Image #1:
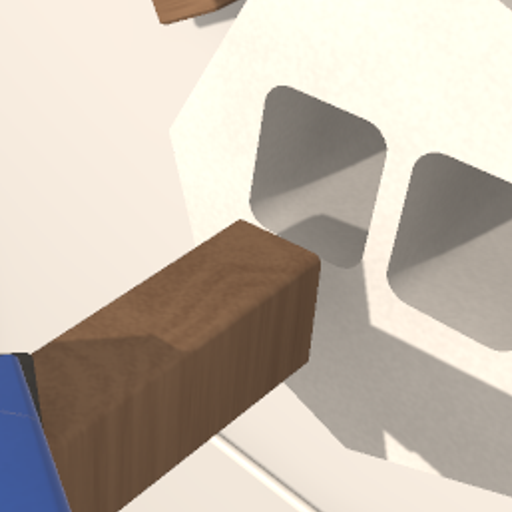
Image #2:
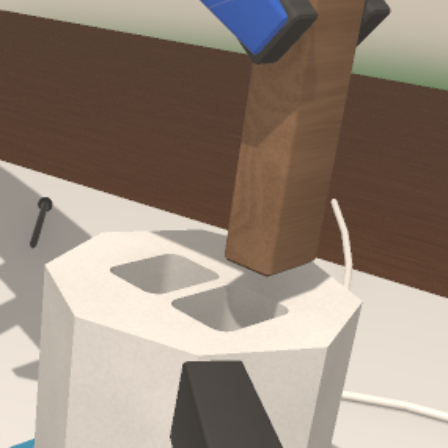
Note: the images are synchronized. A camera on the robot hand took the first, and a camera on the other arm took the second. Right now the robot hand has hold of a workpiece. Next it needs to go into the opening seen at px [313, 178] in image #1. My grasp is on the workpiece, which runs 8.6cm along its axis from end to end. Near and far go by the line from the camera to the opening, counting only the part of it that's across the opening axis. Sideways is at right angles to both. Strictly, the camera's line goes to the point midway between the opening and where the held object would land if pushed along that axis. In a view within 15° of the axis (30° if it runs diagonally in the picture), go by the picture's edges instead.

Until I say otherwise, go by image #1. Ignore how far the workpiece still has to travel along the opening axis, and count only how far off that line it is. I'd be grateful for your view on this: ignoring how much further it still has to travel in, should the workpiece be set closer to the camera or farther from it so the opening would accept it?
closer
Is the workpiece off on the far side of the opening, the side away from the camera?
Yes
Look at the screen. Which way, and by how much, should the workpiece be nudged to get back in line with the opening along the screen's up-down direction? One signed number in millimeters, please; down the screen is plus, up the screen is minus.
-8.0 mm
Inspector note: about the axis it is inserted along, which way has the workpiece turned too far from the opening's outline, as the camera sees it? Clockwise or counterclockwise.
counterclockwise
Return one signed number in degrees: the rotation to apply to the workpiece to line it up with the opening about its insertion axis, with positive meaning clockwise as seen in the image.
4
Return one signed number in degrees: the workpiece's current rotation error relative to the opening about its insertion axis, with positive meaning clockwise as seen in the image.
-4
